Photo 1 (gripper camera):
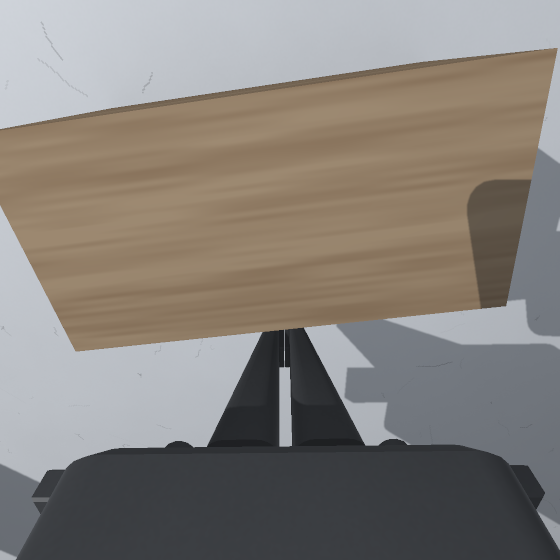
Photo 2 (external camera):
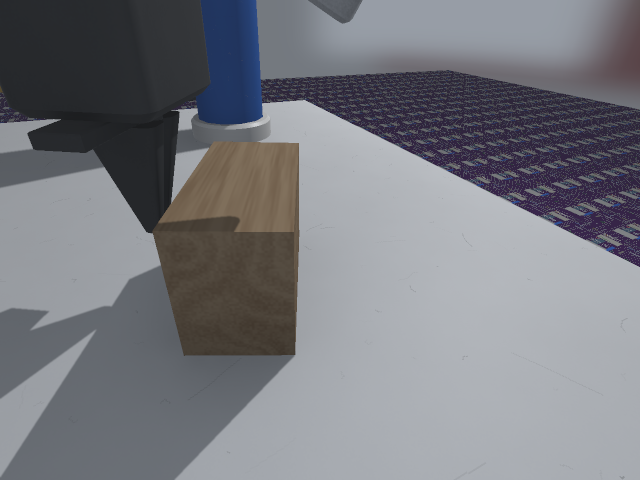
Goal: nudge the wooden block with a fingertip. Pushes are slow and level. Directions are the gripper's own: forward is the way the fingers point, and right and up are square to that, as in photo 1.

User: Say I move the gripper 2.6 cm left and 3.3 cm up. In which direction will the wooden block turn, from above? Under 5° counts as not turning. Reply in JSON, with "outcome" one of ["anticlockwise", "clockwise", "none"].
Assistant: {"outcome": "clockwise"}

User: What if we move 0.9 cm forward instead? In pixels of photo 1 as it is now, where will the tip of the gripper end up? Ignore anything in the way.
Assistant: (283, 312)
